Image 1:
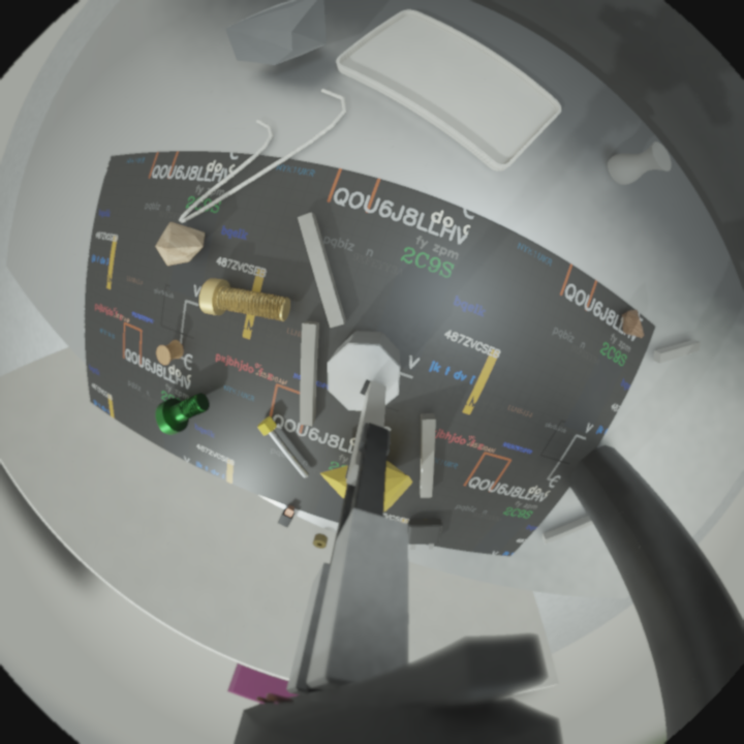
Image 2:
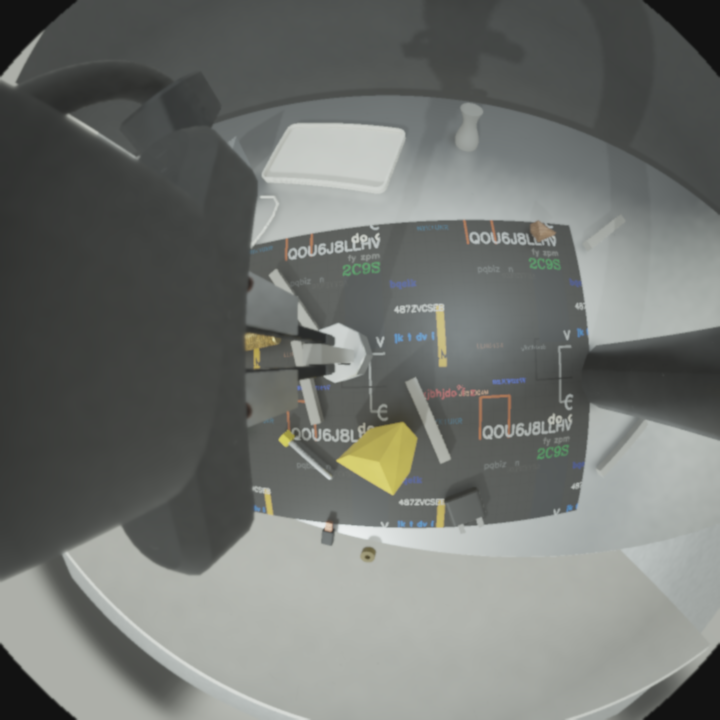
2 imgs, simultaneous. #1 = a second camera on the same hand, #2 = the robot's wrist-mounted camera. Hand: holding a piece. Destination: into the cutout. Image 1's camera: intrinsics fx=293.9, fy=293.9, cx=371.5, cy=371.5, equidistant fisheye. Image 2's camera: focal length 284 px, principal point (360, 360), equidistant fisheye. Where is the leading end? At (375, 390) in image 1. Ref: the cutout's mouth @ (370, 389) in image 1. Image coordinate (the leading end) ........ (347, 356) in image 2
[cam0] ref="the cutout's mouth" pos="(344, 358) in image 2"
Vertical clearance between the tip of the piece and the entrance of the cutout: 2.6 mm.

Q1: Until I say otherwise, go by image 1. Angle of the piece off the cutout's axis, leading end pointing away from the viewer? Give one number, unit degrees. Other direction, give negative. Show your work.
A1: If it were straight, the piece would be seen about 23° from end-on
It's seen about 24° from end-on
Its rear end leans 24 - 23 = 1° away from the viewer, so its leading end points toward the viewer
Answer: -1

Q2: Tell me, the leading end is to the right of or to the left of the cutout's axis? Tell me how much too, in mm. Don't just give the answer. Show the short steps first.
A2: Leading end at (375, 390), cutout at (370, 389)
Gap along the axis ≈ 2.6 mm
Pushed straight in, it lands at (376, 389)
Its miss has a component of 5.3 px to the right
Scale that way ≈ 1.4 px/mm
Offset = 5.3 / 1.4 = 3.8 mm
Answer: right, 3.8 mm

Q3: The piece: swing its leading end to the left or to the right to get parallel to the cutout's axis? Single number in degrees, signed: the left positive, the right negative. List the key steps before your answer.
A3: Leading end at (375, 390)
30 mm back along its center line: (373, 410)
If it were straight, that would be at (372, 409)
The difference has a component of 0.3 px to the right
At about 1.64 px/mm, that's 0.3 / 1.64 = 0.2 mm
Its rear end leans asin(0.2 / 30) = 0° that way
Answer: 0

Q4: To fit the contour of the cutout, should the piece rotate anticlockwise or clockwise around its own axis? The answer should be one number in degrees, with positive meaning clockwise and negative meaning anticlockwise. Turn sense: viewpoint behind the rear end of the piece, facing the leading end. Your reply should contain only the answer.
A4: +3
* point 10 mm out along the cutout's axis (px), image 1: (369, 395)
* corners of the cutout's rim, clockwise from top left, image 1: (366, 378), (382, 386), (374, 400), (359, 393)
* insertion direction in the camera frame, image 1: [0.07, -0.33, 0.94]
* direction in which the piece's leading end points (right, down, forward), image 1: [0.07, -0.35, 0.93]
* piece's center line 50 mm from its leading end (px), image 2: (332, 355)
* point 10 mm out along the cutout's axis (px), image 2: (341, 358)
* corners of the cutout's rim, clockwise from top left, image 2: (338, 351), (351, 352), (350, 365), (337, 364)
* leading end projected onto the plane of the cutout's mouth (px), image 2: (348, 356)
